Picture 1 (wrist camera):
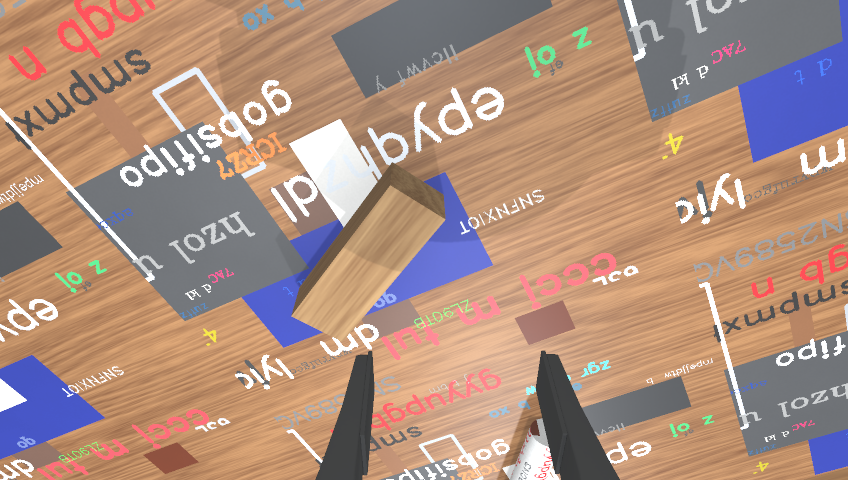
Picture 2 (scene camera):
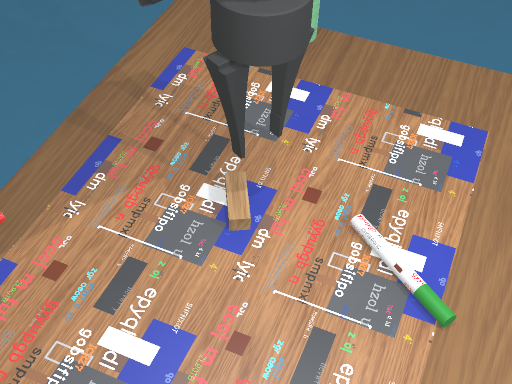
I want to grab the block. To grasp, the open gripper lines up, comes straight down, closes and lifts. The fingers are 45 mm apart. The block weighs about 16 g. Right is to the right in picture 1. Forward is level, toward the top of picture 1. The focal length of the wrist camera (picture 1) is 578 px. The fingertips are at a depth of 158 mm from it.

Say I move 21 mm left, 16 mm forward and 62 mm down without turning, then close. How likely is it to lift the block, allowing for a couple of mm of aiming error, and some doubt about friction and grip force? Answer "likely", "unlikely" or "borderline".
likely

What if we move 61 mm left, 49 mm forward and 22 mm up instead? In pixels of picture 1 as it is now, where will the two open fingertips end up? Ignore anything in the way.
(42, 275) and (274, 274)

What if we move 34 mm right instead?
(498, 369) and (662, 368)

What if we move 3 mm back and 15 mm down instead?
(377, 339) and (528, 338)
